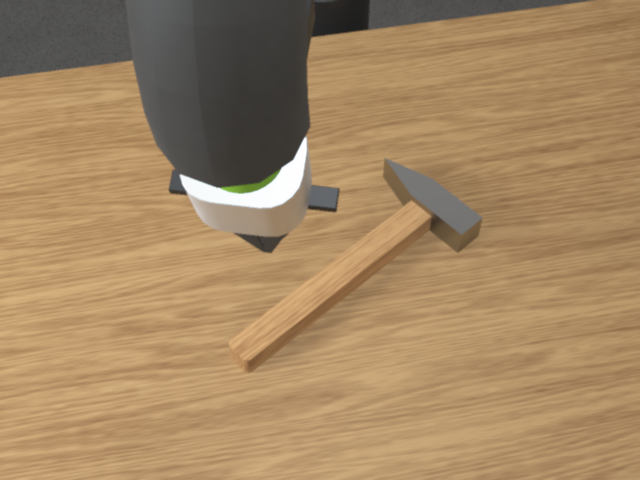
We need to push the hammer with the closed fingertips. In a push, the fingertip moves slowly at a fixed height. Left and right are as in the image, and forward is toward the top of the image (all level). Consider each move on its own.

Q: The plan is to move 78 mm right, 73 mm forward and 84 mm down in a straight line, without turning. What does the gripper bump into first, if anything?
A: The hammer

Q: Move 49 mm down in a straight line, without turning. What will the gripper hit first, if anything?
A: Nothing

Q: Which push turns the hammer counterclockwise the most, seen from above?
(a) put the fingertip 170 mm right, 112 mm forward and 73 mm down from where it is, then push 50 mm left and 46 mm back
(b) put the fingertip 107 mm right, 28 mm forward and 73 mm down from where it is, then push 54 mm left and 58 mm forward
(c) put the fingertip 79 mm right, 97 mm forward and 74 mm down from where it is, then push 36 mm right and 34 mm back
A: (c)

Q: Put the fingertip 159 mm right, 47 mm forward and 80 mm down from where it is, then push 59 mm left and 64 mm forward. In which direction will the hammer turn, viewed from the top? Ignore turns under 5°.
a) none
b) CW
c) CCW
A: c

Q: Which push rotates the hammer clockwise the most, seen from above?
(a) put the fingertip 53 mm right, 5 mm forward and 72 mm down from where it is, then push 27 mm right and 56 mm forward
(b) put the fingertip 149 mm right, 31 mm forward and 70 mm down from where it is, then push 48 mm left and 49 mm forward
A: (a)

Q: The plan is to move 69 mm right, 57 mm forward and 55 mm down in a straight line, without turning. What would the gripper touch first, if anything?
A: Nothing

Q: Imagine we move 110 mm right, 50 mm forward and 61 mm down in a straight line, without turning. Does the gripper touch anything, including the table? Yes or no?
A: No

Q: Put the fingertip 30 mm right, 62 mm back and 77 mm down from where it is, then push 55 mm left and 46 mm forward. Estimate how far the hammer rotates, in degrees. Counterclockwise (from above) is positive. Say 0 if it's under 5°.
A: -12

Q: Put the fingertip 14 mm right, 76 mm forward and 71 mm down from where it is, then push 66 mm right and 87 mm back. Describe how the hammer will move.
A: It slides, and turns counterclockwise by about 35° (seen from above).

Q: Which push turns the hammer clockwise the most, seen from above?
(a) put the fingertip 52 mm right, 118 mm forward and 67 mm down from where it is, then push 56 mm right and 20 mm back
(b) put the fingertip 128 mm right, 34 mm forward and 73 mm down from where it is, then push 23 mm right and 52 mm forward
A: (a)

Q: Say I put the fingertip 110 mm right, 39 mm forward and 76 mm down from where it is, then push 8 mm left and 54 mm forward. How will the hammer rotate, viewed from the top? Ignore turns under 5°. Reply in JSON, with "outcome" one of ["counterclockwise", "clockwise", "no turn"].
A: {"outcome": "clockwise"}
